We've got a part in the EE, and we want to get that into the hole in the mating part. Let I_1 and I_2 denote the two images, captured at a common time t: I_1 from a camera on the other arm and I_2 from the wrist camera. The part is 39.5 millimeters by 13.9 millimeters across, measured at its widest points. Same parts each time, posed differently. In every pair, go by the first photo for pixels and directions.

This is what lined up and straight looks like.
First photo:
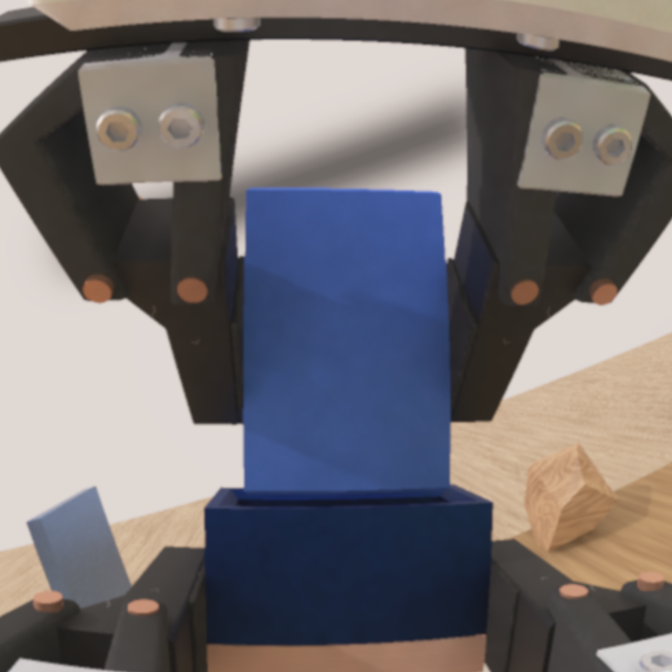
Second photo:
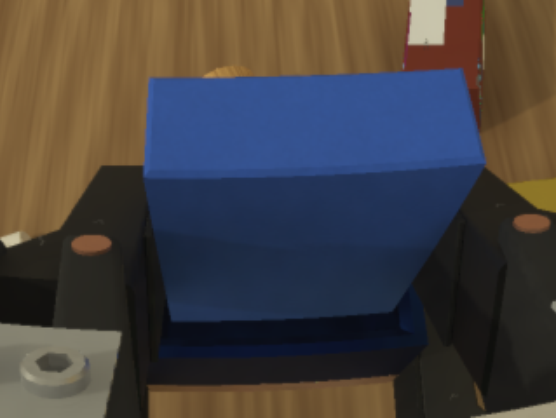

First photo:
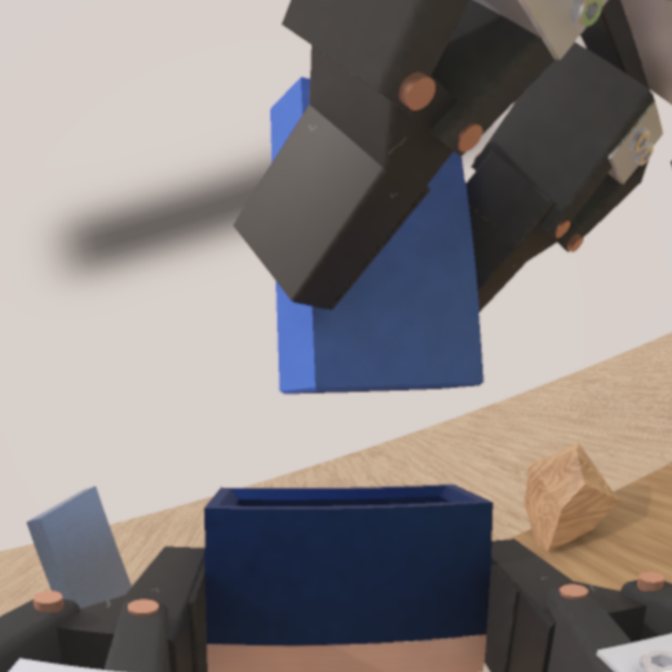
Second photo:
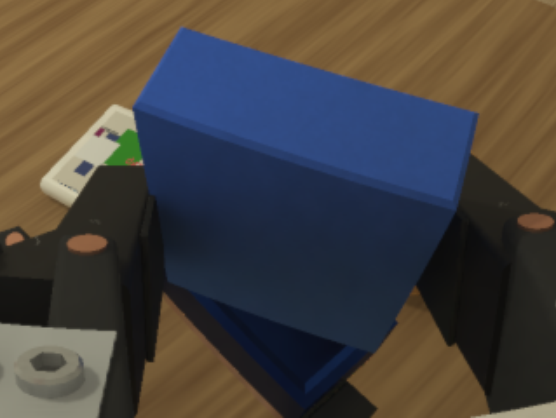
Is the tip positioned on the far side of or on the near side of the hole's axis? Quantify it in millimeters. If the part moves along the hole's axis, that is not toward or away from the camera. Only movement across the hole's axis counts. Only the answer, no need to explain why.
Near side, 3 mm

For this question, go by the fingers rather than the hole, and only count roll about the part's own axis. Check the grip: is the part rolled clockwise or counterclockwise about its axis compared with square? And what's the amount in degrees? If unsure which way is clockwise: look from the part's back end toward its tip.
Clockwise, 23.6 deg

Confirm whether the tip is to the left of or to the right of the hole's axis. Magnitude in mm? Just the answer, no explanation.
Right, 8 mm

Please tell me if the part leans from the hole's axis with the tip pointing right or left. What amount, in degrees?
Right, 2.1 deg

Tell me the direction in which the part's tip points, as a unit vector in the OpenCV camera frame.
[0.04, 0.99, -0.12]

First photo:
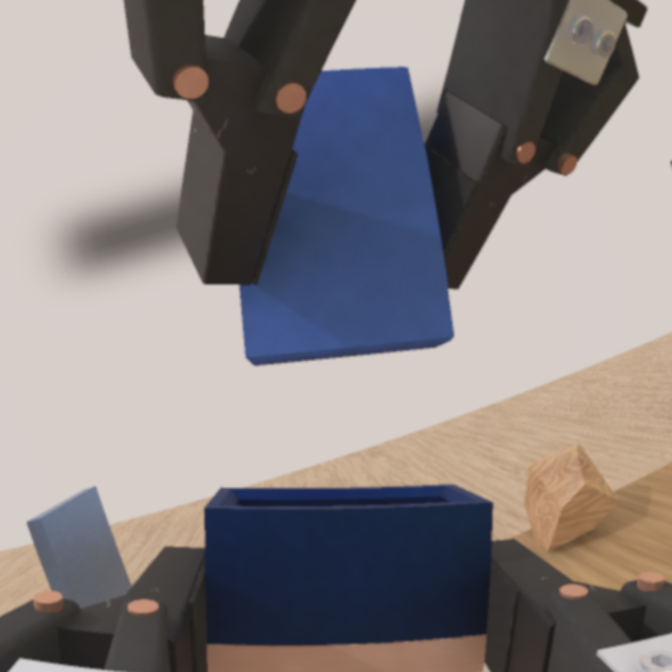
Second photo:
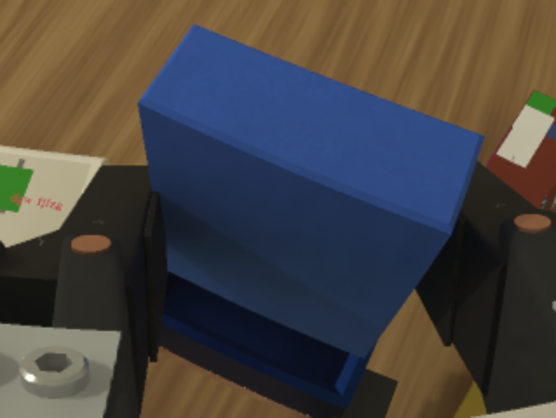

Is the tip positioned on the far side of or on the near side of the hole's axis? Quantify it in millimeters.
Near side, 3 mm

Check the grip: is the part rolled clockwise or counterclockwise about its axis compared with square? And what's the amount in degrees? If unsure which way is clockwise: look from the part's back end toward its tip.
Clockwise, 28.3 deg

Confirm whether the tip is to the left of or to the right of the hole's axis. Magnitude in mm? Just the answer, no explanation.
Right, 1 mm

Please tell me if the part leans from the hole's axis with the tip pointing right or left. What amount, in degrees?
Right, 5.6 deg

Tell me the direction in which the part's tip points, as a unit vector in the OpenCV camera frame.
[0.10, 0.99, -0.12]

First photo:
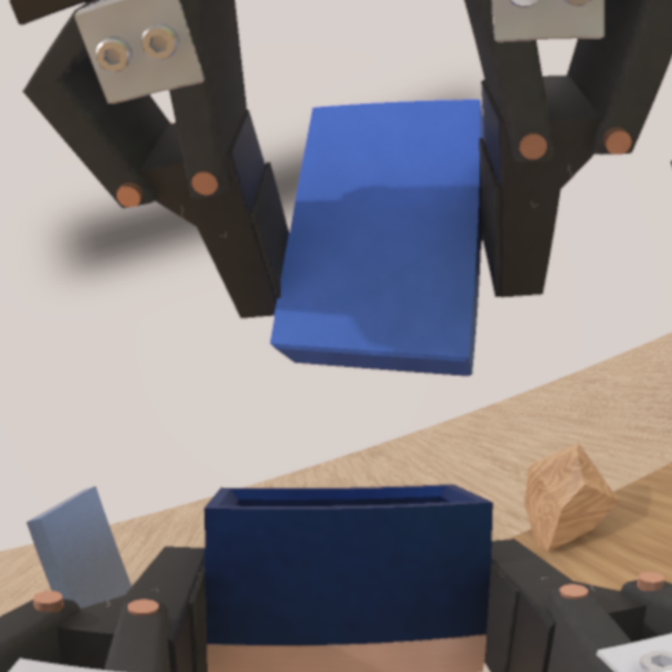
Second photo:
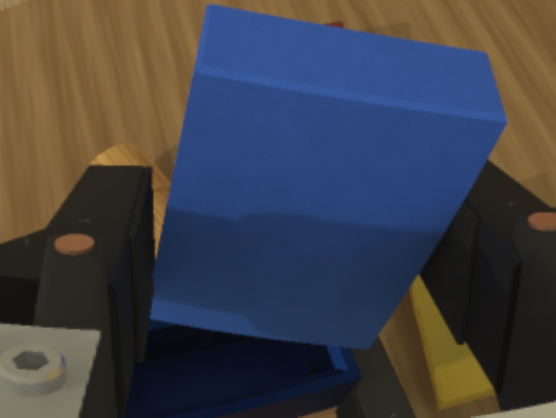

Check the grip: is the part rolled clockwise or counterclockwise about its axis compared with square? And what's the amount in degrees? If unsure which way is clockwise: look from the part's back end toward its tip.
Clockwise, 6.3 deg

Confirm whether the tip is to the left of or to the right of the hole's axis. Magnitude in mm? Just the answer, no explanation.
Right, 5 mm

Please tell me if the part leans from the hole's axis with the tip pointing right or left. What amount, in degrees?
Left, 8.4 deg

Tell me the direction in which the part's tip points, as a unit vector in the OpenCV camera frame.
[-0.16, 0.96, -0.24]

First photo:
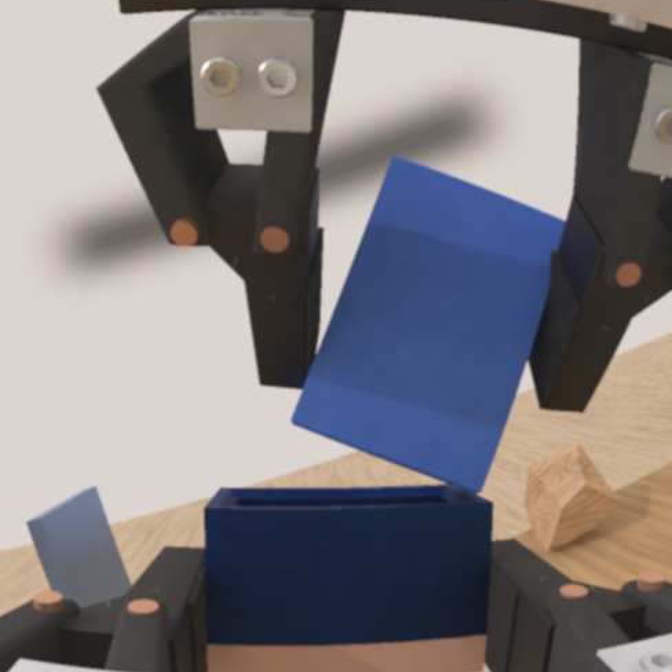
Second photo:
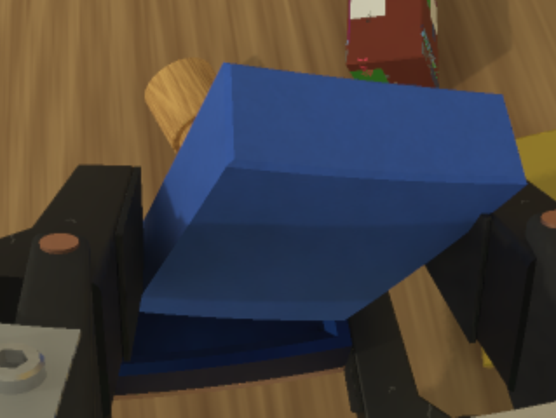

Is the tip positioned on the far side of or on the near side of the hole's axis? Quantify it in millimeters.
Far side, 1 mm

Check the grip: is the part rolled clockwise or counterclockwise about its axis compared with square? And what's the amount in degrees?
Counterclockwise, 0.4 deg

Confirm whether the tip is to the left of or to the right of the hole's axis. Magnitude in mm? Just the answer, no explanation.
Right, 8 mm

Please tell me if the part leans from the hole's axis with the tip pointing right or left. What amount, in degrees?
Left, 21.3 deg

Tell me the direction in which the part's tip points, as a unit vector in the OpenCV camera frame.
[-0.37, 0.92, -0.12]

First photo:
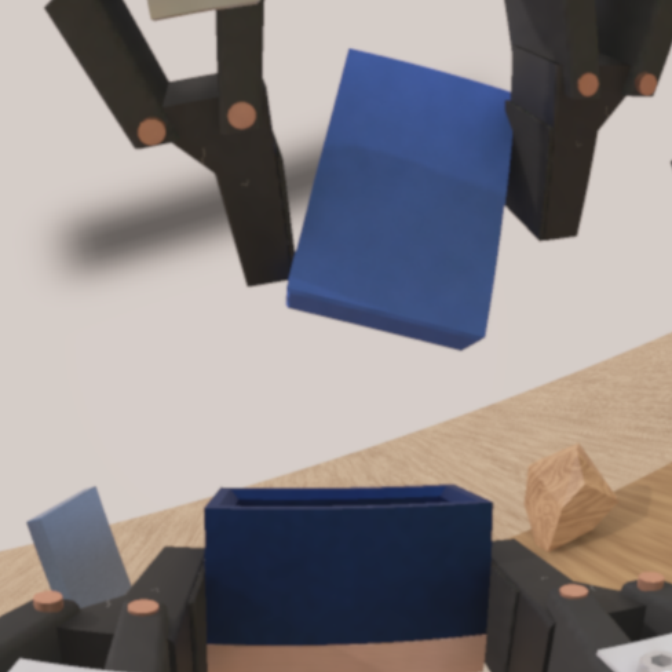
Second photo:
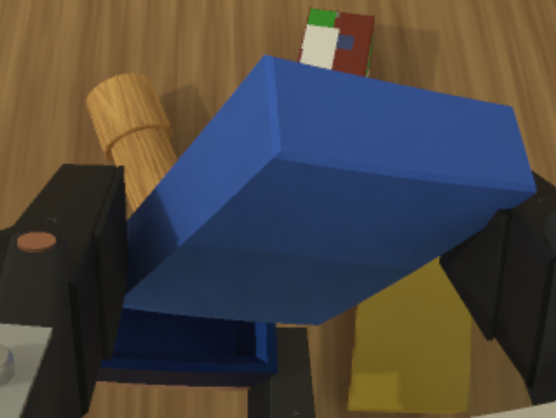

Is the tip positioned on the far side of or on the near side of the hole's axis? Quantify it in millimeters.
Near side, 1 mm

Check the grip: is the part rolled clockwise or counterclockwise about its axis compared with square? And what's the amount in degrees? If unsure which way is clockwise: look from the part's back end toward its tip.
Counterclockwise, 0.9 deg

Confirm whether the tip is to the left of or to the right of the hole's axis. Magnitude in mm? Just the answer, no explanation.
Right, 7 mm

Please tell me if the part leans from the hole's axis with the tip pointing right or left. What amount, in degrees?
Left, 13.2 deg

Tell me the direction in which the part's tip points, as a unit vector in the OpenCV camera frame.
[-0.24, 0.95, -0.18]
